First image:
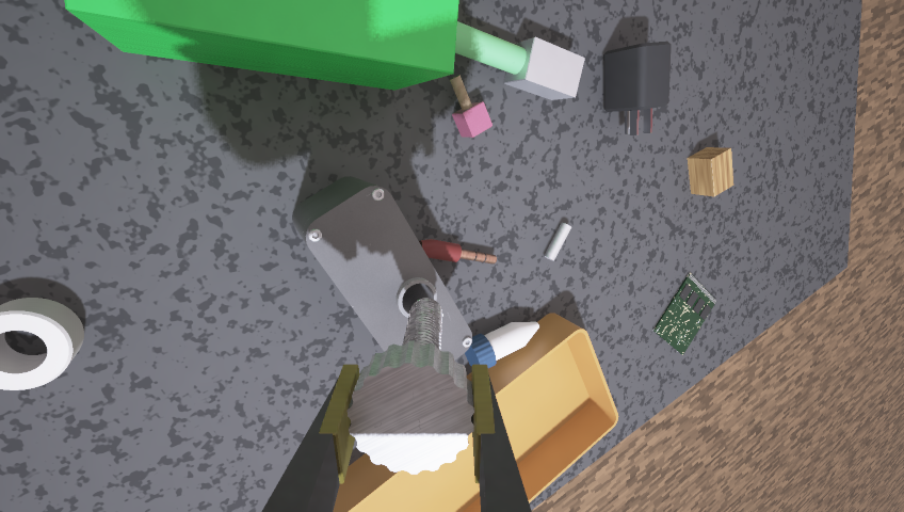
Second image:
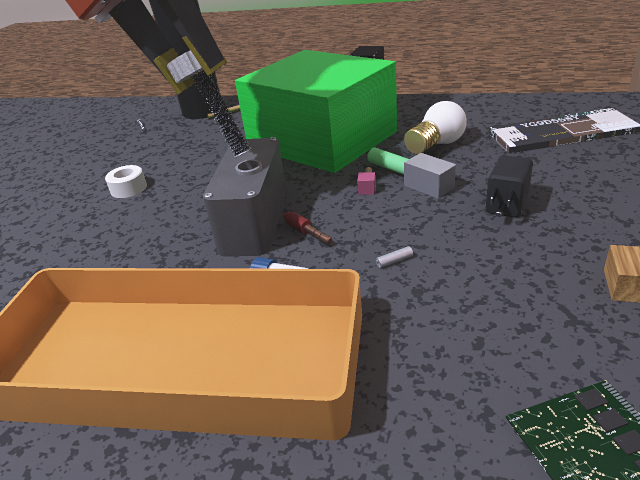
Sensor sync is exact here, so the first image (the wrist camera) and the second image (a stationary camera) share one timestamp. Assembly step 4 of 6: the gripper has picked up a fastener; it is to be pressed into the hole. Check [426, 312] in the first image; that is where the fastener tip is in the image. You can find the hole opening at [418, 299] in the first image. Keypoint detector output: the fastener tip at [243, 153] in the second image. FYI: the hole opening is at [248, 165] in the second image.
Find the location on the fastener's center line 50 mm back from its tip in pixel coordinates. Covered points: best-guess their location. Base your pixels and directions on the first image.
[419, 364]
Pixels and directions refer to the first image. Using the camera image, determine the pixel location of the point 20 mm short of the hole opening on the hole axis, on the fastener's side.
[433, 313]
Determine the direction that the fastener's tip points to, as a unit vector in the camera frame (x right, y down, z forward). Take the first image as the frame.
[0.00, -0.26, 0.96]
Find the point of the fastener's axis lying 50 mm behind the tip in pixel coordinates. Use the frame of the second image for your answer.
[211, 94]
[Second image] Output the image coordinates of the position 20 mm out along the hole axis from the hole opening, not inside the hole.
[243, 142]
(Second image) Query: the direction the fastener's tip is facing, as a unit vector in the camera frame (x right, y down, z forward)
[0.45, 0.85, 0.29]
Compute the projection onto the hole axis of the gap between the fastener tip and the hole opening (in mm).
11.8 mm
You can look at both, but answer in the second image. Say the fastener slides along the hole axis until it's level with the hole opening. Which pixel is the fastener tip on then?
[245, 166]
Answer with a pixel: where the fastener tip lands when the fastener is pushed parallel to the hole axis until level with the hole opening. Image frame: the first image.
[417, 304]
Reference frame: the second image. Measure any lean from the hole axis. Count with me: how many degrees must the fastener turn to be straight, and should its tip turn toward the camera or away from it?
19.1 degrees, away from the camera.
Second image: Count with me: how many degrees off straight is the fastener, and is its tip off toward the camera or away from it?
19.1 degrees, toward the camera.
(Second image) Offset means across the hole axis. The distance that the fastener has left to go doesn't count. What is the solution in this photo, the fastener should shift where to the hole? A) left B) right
B
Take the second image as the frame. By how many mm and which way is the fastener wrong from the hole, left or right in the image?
2.0 mm left
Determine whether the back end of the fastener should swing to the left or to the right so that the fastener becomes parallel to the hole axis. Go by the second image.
right
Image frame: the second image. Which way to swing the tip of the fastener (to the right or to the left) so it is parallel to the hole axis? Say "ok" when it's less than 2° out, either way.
left
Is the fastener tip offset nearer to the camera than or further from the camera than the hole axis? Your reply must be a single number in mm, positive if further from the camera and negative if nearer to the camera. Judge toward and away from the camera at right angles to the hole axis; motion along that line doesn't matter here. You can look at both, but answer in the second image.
-1.4
